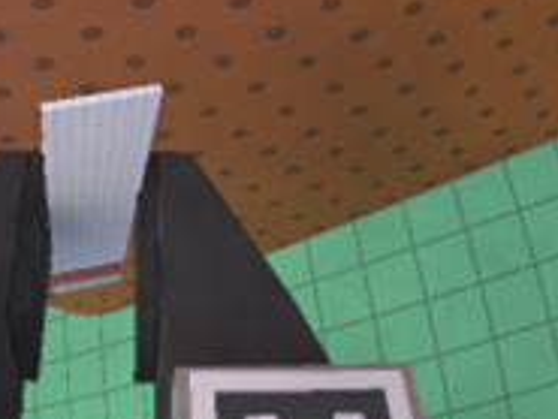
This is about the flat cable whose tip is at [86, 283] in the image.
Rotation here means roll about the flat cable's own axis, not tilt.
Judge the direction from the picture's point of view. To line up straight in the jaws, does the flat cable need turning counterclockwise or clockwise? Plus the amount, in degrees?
clockwise, 14°
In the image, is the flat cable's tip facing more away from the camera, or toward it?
away
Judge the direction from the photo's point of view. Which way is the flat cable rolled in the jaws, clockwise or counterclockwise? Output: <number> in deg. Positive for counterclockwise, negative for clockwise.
14
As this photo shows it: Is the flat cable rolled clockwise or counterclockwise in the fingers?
counterclockwise
